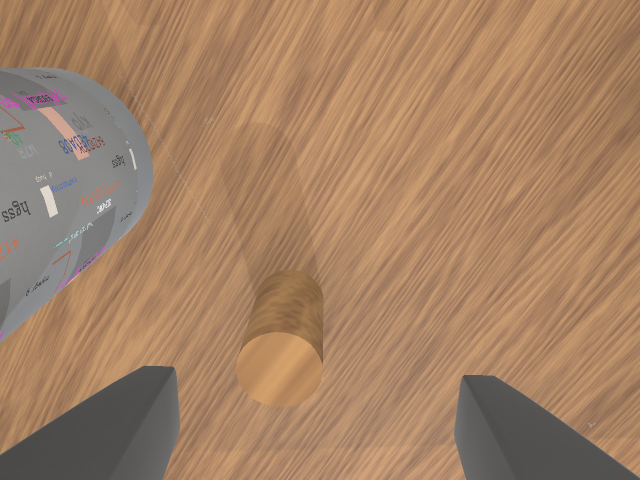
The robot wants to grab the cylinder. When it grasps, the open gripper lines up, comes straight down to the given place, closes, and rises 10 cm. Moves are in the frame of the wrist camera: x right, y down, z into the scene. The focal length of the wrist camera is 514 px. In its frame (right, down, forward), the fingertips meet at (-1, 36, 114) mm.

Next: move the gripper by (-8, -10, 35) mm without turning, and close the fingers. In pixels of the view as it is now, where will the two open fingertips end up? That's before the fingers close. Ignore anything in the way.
(183, 327) and (396, 333)

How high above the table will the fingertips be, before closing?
38 mm

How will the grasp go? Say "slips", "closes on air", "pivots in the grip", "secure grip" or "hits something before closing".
secure grip
